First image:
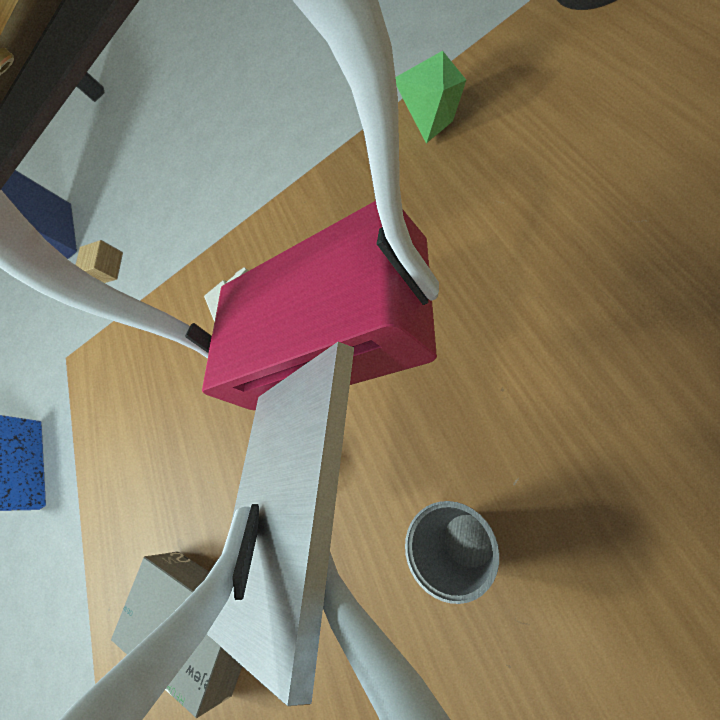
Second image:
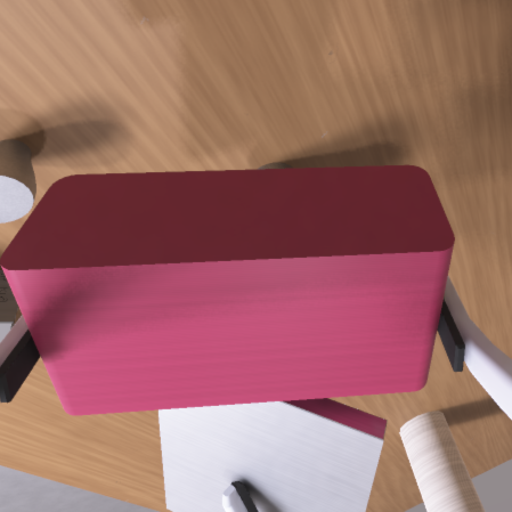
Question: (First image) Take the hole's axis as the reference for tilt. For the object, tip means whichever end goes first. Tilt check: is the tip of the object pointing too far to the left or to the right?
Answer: right
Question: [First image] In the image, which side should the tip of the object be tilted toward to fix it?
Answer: Left
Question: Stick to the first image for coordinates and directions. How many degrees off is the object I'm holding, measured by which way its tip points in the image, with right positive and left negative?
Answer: 5°
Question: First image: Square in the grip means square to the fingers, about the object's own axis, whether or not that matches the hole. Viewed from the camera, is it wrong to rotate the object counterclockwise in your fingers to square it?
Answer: No
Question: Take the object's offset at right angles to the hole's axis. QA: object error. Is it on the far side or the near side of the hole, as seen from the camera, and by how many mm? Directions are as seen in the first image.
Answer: Near side, 2 mm
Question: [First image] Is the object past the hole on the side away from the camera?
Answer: No
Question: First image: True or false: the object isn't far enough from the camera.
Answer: True
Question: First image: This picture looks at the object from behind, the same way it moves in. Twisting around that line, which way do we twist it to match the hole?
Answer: Clockwise.
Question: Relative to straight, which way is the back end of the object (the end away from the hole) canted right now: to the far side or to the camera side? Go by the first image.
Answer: Far side
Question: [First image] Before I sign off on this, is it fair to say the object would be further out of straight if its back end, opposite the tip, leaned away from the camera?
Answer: Yes
